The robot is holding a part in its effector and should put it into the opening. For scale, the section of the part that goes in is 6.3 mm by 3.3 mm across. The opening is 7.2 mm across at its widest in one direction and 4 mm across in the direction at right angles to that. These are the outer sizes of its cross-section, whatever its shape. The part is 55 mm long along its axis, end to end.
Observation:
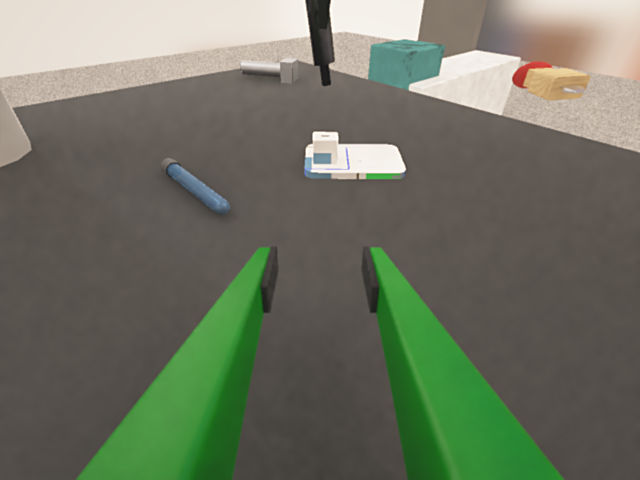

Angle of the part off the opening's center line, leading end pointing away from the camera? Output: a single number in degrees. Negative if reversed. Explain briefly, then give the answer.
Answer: If it were straight, the part would be seen about 76° from end-on
It's seen about 73° from end-on
Its upper end leans 76 - 73 = 3° toward the camera, so its leading end points away from the camera
Answer: 3
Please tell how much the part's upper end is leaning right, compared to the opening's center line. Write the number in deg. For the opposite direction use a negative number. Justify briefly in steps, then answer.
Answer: Leading end at [327, 85]
20 mm back along its center line: [323, 51]
If it were straight, that would be at [327, 50]
The difference has a component of 4.6 px left
At about 1.62 px/mm, that's 4.6 / 1.62 = 2.8 mm
Its upper end leans asin(2.8 / 20) = 8° that way, so its leading end points right
Answer: -8
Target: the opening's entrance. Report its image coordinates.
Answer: [325, 135]
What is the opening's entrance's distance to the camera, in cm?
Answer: 26.1 cm
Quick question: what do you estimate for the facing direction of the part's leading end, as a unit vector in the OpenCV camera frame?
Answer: [0.14, 0.74, 0.66]
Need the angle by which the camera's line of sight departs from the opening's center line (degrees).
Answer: 68°
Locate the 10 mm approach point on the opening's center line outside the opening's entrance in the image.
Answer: [325, 122]
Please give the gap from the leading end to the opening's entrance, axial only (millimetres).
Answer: 36.6 mm
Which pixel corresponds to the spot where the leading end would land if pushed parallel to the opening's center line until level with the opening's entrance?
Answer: [326, 139]
